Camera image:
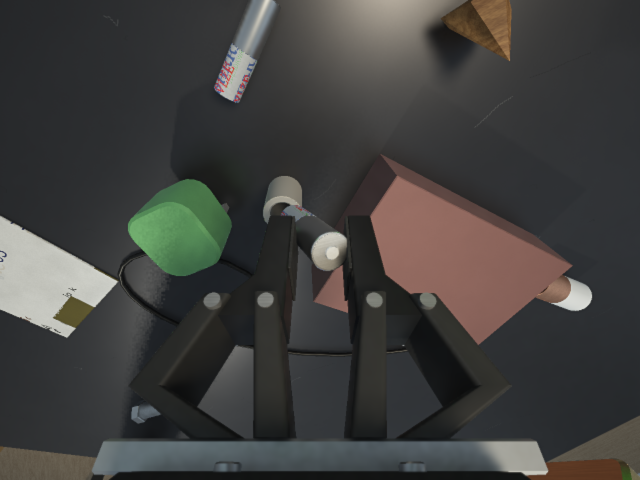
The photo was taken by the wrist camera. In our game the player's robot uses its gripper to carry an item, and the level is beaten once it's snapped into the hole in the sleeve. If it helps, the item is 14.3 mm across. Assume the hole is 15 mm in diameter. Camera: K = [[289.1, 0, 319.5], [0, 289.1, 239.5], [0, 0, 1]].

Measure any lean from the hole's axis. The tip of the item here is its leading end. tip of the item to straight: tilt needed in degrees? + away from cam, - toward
-16.7°

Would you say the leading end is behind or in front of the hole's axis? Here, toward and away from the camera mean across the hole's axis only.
In front

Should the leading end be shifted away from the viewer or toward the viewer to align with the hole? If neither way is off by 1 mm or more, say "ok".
Away

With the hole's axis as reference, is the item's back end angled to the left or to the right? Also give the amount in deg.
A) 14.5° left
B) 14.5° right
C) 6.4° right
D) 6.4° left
B

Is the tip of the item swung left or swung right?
It's swung left.

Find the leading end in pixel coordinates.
[293, 219]

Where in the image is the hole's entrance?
[282, 214]

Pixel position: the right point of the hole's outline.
[295, 215]

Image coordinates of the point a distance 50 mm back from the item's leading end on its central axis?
[331, 251]

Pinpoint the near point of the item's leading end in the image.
[294, 204]

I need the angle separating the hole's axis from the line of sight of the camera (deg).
28.1°

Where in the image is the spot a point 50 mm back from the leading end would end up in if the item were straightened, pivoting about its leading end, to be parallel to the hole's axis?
[291, 287]
